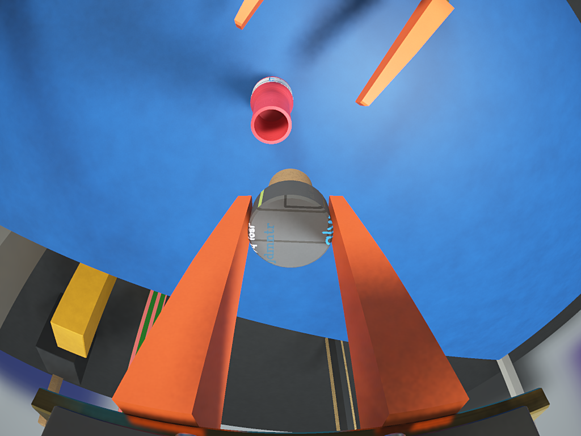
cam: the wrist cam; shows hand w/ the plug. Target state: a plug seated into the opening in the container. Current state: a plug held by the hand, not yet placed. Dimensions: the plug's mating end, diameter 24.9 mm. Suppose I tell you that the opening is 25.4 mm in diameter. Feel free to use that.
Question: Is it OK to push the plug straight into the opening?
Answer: No. Swing the plug's back end 3° to the right and 9° away from the viewer, pivoting on its tip. Move the plug 10.5 mm to the left and 7.6 mm toward the viewer. Then push it straight in.
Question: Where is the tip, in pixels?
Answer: (290, 189)
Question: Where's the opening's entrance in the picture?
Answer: (271, 125)
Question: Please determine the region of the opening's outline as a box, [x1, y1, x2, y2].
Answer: [254, 109, 288, 140]
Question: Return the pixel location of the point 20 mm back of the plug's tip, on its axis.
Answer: (290, 206)
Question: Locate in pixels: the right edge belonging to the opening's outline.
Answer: (288, 124)
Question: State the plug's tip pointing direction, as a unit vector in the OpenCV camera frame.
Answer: [0.00, -0.49, 0.87]
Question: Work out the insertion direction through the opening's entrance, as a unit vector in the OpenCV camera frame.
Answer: [-0.05, -0.61, 0.79]
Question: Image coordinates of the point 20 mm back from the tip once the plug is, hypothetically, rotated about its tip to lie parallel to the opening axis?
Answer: (292, 211)
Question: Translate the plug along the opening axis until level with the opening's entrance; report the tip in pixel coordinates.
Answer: (285, 134)
